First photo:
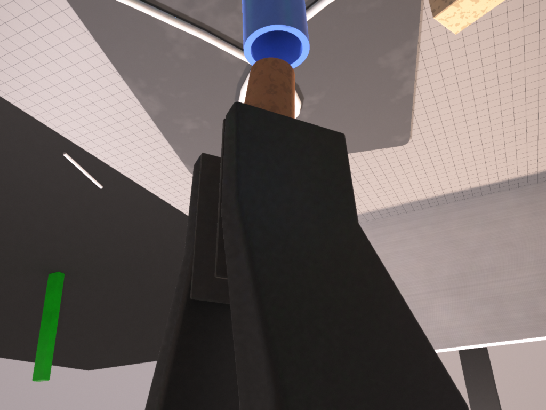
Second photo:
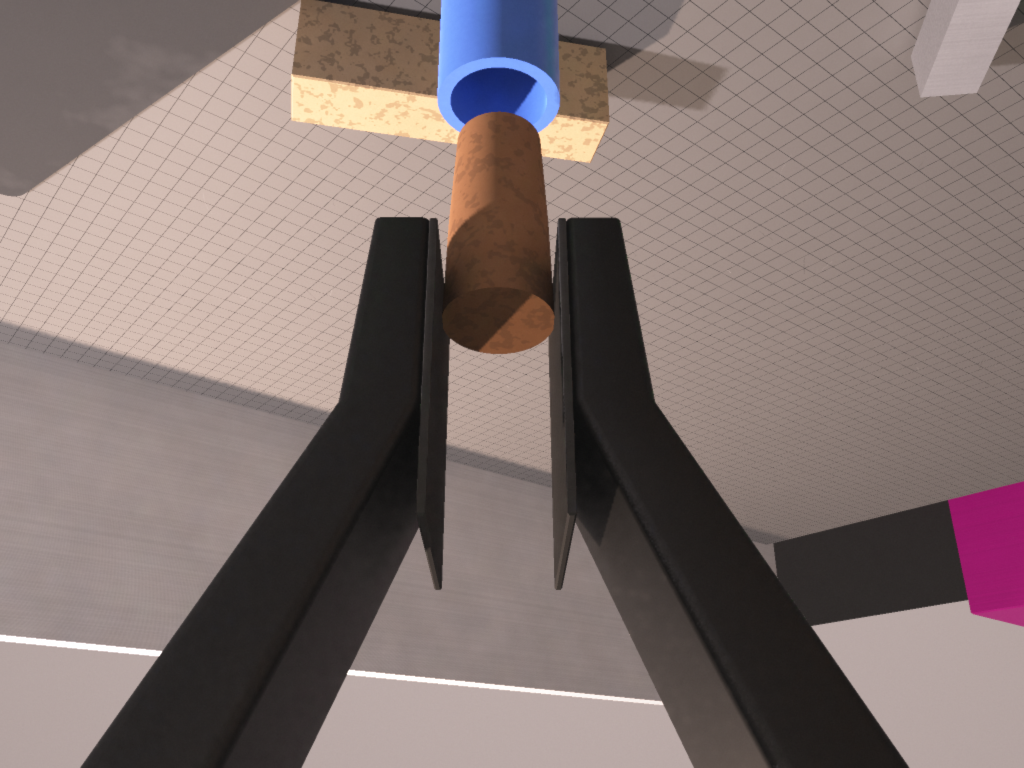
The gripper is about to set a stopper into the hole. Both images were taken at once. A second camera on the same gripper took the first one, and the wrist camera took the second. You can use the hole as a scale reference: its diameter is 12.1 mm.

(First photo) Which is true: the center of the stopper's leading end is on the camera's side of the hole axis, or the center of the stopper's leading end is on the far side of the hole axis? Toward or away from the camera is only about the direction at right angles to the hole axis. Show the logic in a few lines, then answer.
The first photo: tip at [272, 74], hole at [276, 50]
The second photo: tip at [498, 144], hole at [498, 102]
Let g be the gap along the axis, d the offset away from the first photo's camera, and s the offset to the right in the first photo
s ≈ -1.3 mm
In the first photo it looks 5.1 mm out along the axis: 0.73 g + 0.69 d + 0.01 s = 5.1
In the second photo it looks 0.1 mm across the axis (right is positive): -0.87 d + 0.49 s = 0.1
Solving: g = 7.8 mm, d = -0.8 mm
Final answer: Camera's side

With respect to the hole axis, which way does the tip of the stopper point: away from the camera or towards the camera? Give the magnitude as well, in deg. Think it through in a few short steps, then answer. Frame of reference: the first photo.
Tip at [272, 74]
10 mm back along its center line: [269, 108]
If it were straight, that would be at [274, 110]
The difference has a component of 1.9 px towards the camera
At about 2.85 px/mm, that's 1.9 / 2.85 = 0.7 mm
Its rear end leans asin(0.7 / 10) = 4° that way, so its tip points away from the camera
Final answer: Away, 4°
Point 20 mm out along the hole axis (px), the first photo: [281, 120]
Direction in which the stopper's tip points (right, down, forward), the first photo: [0.07, -0.87, 0.49]
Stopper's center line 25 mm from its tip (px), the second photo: [498, 311]
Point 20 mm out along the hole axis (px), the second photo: [497, 236]
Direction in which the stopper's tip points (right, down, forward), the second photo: [-0.01, -0.85, 0.53]
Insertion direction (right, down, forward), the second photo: [0.00, -0.91, 0.42]
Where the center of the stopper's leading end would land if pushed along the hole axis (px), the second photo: [499, 93]
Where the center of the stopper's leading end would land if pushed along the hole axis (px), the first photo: [270, 47]

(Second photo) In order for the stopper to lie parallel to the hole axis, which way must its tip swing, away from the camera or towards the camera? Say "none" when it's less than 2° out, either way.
Towards

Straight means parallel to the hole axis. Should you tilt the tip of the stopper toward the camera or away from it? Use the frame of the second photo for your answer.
toward
